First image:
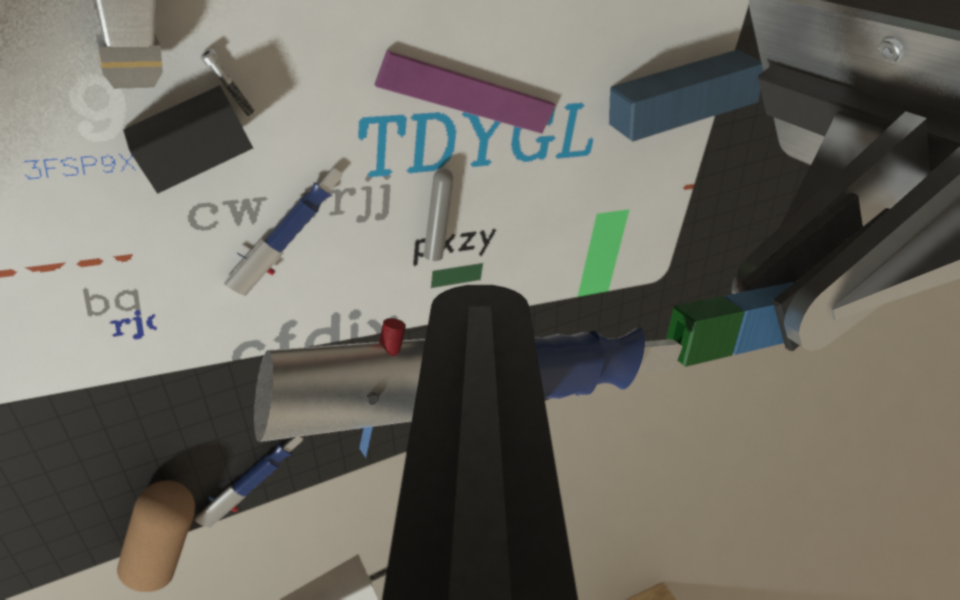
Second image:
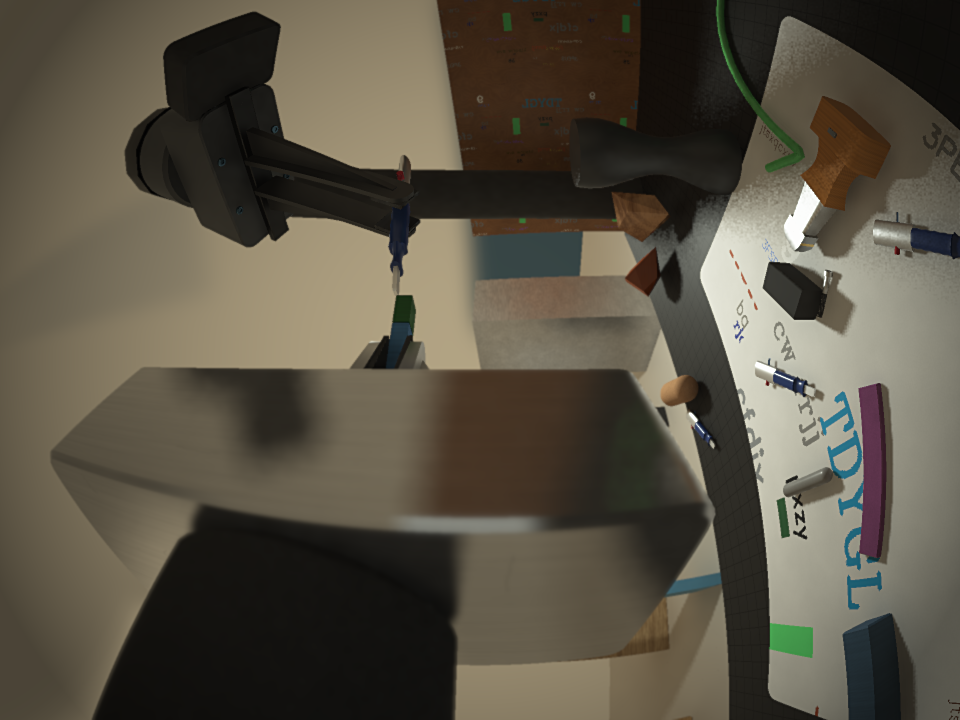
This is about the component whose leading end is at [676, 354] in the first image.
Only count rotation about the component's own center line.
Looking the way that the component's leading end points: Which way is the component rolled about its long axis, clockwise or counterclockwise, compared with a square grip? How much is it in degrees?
clockwise, 5°
